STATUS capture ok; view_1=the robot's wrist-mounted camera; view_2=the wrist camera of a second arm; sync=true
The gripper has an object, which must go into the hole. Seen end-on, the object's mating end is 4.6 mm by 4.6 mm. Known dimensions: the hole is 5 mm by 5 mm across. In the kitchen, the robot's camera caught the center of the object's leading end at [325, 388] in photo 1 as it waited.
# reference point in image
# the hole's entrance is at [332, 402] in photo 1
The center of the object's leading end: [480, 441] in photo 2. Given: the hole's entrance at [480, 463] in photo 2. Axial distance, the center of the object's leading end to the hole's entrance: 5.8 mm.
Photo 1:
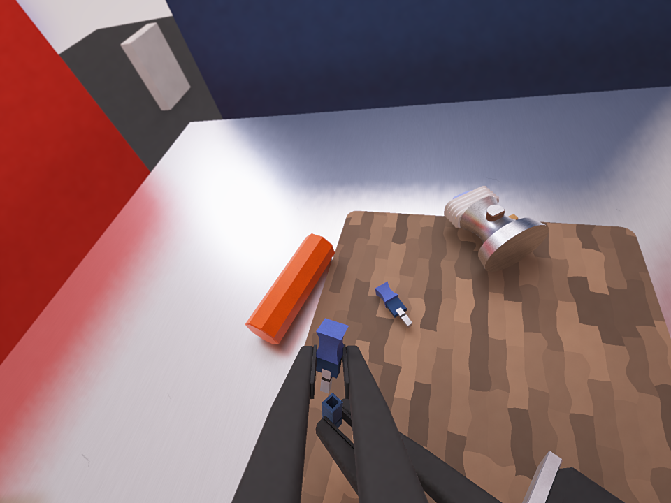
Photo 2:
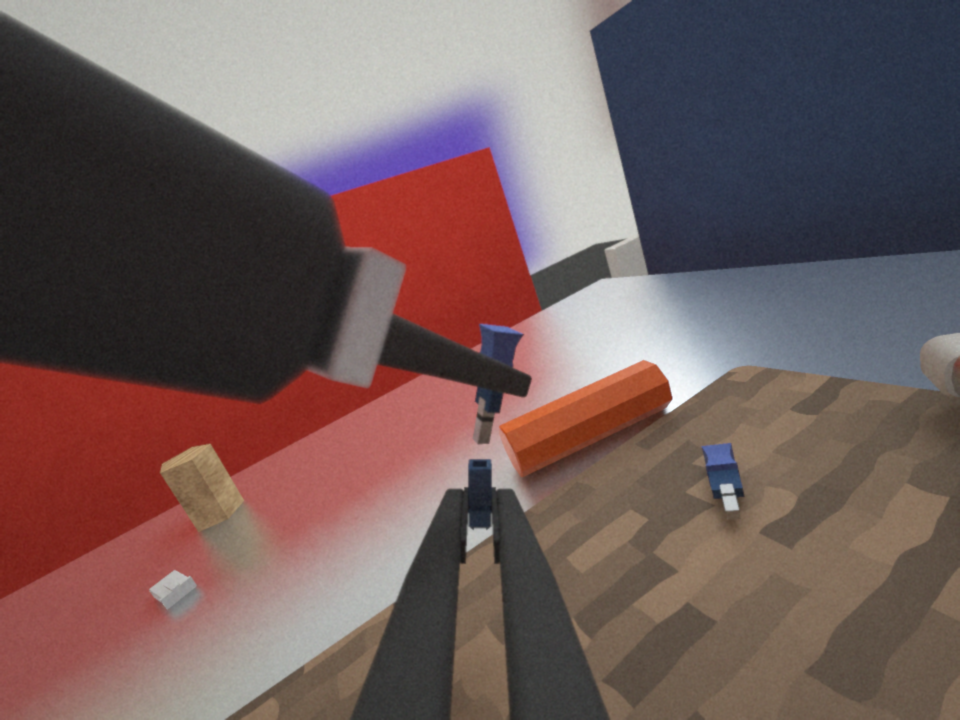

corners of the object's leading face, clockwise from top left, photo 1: [323, 384], [331, 387], [328, 393], [320, 390]
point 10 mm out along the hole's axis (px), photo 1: [332, 391]
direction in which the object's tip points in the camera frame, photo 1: [-0.09, 0.89, 0.45]
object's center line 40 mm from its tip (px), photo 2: [500, 330]
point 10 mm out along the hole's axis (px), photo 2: [480, 436]
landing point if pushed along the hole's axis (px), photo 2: [480, 456]
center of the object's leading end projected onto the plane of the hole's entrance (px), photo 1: [325, 395]
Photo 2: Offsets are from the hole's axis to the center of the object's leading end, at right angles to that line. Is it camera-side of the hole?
No.
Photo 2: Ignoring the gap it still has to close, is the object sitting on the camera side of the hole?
No
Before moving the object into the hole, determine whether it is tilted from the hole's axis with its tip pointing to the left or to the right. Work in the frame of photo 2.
left
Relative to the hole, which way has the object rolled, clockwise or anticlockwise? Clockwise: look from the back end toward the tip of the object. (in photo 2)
anticlockwise
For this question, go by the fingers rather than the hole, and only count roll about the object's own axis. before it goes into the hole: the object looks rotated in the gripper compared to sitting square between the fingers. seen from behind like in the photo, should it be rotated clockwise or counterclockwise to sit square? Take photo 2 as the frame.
counterclockwise
